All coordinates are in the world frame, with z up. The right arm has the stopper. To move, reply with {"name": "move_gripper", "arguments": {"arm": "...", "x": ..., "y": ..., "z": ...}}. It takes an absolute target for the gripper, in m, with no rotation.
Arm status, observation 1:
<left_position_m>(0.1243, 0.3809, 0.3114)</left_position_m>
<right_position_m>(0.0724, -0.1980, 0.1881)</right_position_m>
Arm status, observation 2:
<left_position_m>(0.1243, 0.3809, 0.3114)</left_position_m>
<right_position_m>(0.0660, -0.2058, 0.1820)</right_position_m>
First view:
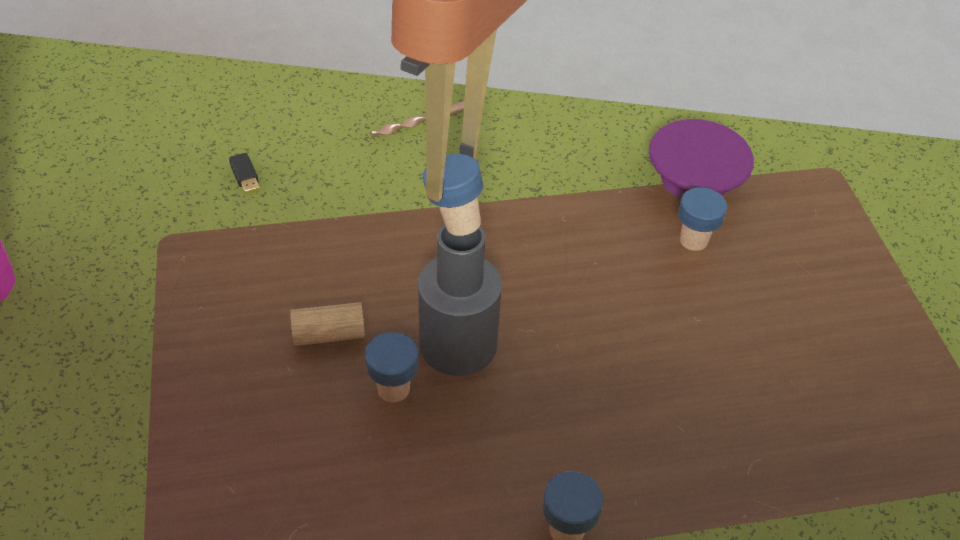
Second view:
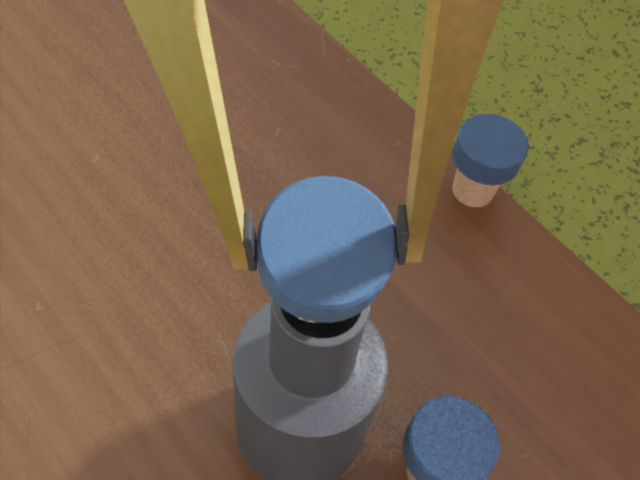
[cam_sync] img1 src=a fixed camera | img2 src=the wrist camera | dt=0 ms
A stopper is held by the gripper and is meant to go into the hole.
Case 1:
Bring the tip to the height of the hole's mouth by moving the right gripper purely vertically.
{"name": "move_gripper", "arguments": {"arm": "right", "x": 0.0660, "y": -0.2058, "z": 0.1733}}

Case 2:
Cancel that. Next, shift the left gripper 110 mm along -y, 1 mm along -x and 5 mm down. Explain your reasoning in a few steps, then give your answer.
Now at (0.1243, 0.3809, 0.3114)
Move by (-0.0010, -0.1100, -0.0050)
x: 0.1243 - 0.0010 = 0.1233
y: 0.3809 - 0.1100 = 0.2709
z: 0.3114 - 0.0050 = 0.3064
So: {"name": "move_gripper", "arguments": {"arm": "left", "x": 0.1233, "y": 0.2709, "z": 0.3064}}

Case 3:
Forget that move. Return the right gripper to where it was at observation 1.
{"name": "move_gripper", "arguments": {"arm": "right", "x": 0.0724, "y": -0.1980, "z": 0.1881}}
